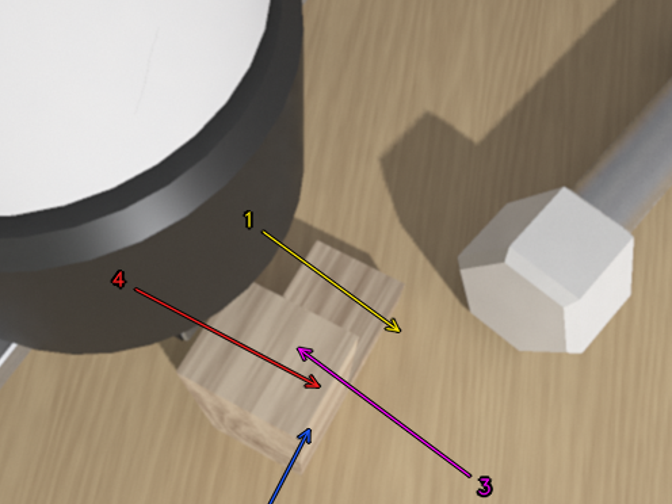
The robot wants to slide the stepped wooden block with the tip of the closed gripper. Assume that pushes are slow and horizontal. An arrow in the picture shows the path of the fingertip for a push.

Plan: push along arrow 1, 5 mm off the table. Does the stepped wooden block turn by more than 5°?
Yes.
